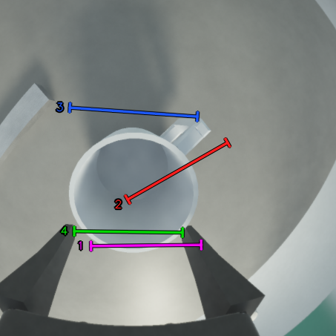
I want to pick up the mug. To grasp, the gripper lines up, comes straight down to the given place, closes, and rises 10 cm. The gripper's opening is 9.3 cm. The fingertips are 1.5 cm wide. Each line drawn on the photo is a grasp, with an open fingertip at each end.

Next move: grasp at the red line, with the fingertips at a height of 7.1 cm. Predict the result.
It's held firmly, and lifts cleanly.
